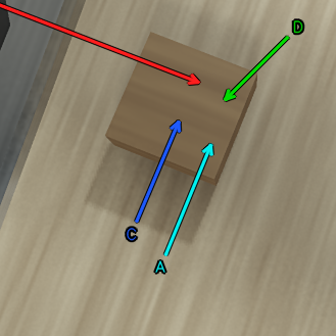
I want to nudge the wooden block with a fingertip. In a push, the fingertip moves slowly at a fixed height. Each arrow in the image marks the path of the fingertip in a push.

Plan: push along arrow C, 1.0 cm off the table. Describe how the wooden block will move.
It slides along with almost no turn.
